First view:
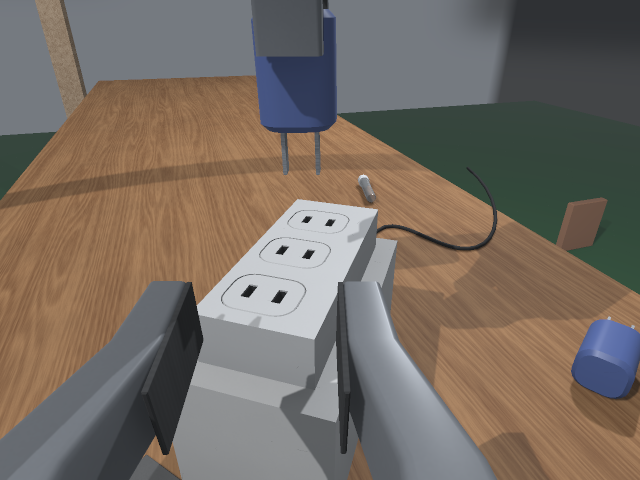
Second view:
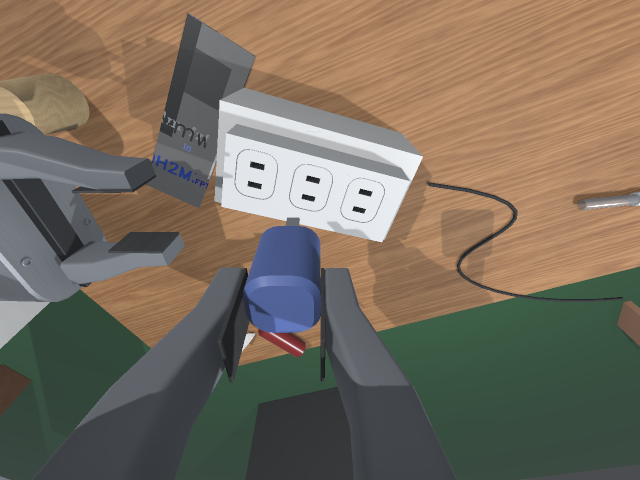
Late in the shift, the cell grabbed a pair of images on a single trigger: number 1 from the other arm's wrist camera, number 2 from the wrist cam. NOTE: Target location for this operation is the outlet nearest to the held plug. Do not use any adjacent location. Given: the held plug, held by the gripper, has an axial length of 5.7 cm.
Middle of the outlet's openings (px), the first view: (295,251)
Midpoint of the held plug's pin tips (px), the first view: (302,172)
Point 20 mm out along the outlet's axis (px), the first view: (294,211)
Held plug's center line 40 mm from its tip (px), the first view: (296,63)
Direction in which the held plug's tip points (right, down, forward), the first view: [0.02, 0.89, 0.46]
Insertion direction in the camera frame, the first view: [-0.01, 0.88, 0.47]
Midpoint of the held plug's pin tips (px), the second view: (294,229)
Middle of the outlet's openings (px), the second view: (310,188)
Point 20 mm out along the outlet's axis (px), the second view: (309,203)
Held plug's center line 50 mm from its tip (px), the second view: (284,297)
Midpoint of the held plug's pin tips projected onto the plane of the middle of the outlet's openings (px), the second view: (299,195)
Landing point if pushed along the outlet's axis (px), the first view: (304,260)

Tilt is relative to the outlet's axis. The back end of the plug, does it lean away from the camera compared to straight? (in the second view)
No

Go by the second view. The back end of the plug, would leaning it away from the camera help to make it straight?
Yes

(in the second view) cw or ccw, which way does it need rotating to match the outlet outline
cw

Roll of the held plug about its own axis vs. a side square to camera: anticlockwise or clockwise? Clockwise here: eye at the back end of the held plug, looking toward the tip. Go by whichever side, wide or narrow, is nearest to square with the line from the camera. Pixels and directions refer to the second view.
Anticlockwise

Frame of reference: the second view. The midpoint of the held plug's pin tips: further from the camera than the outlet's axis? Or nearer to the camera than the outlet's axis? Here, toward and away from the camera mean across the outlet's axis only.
Further

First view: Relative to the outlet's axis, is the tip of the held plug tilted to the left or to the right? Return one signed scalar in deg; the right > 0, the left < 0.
2
